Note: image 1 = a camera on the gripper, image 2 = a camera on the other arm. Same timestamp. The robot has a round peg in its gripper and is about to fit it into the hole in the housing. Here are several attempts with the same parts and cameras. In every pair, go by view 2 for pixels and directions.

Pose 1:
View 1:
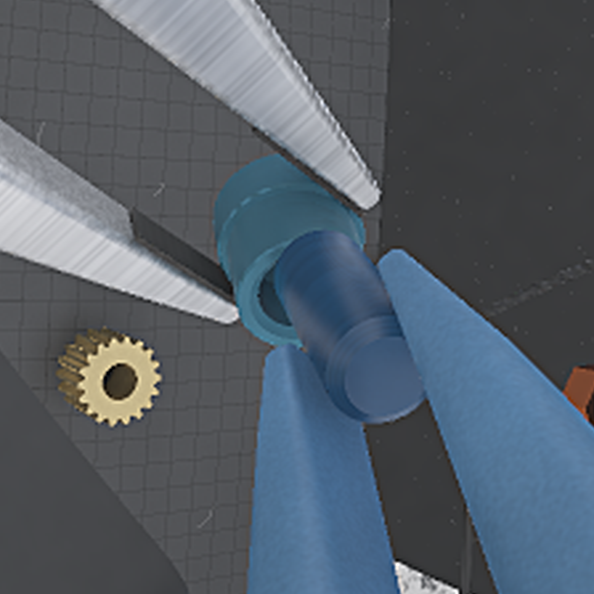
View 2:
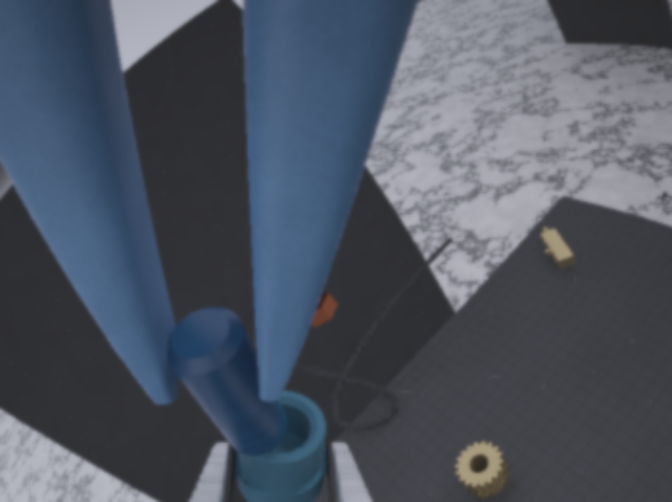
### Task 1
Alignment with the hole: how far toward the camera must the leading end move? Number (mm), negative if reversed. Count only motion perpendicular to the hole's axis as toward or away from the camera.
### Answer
-3

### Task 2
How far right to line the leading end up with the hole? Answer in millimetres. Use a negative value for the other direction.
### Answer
5

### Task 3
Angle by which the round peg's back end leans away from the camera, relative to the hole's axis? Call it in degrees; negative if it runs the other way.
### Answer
-10

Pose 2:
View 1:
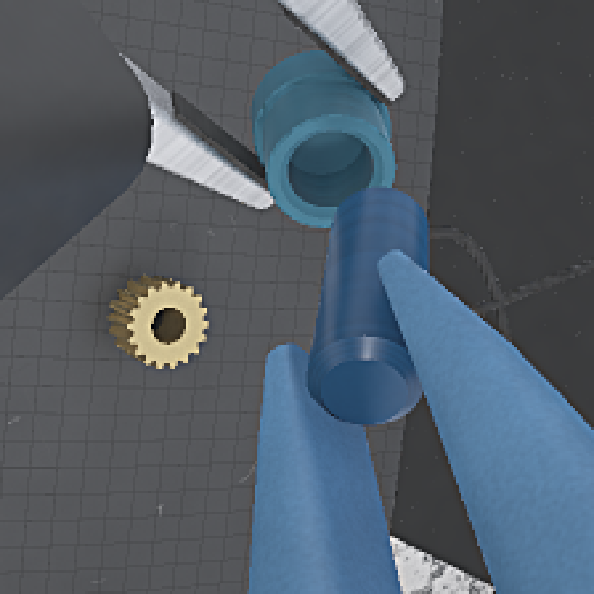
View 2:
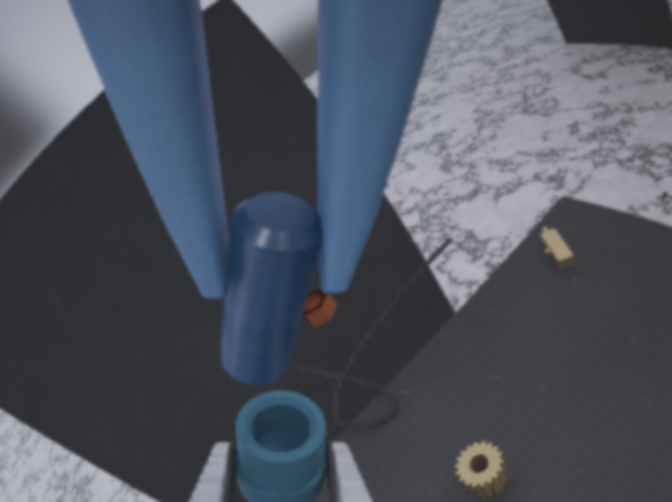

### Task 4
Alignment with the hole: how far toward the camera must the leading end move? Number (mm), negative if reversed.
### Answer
1

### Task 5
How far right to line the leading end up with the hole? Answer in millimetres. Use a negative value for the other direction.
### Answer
6

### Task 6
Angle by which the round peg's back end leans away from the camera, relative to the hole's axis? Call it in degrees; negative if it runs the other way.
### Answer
-8

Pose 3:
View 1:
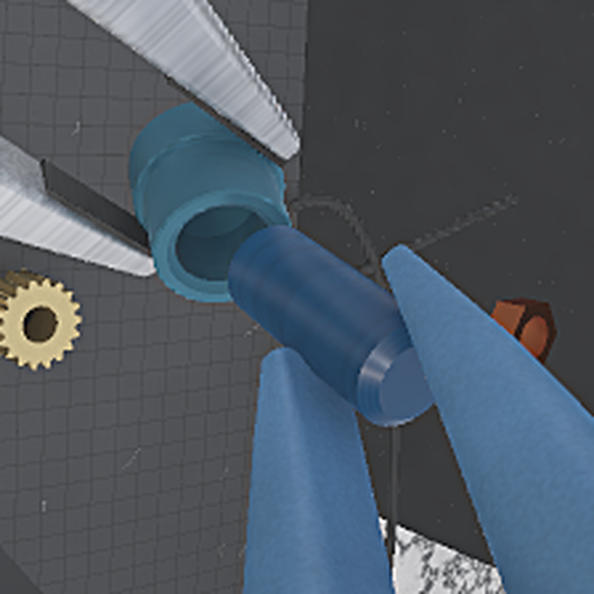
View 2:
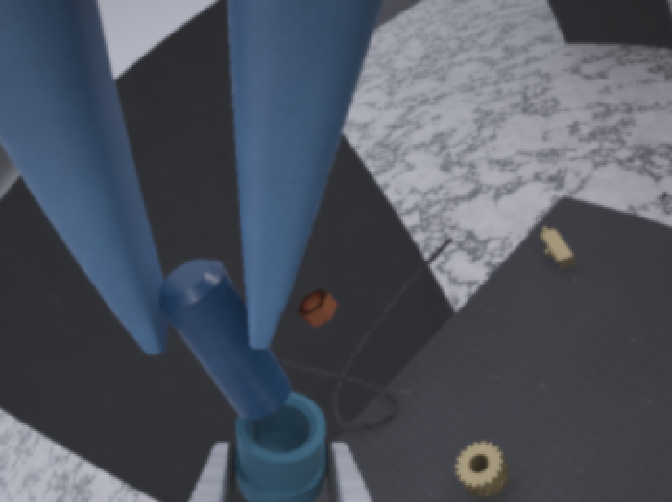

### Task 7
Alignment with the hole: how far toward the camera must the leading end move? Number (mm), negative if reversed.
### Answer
4

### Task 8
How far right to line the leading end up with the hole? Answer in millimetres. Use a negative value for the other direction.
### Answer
4

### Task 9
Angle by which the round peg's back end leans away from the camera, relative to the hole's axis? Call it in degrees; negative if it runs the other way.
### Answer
2

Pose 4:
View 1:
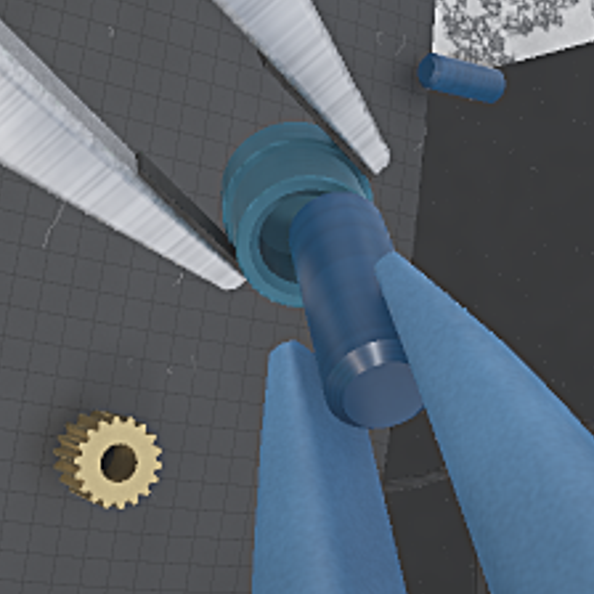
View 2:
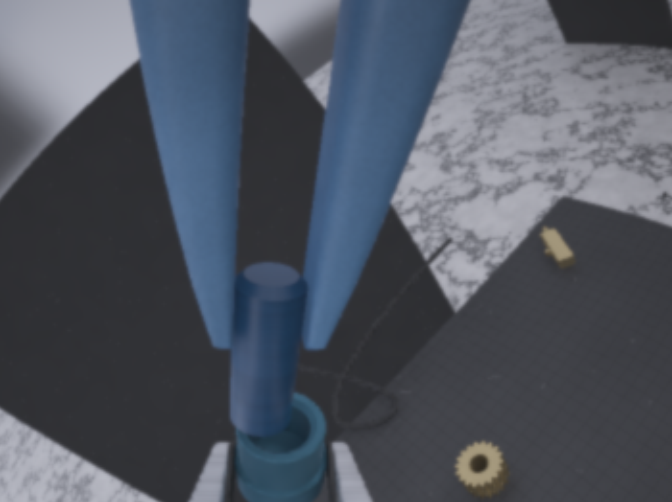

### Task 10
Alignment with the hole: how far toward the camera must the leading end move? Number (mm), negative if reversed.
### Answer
0

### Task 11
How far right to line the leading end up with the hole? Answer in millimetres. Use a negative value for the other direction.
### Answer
5

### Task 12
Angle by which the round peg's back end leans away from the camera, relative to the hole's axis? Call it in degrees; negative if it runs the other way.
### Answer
9
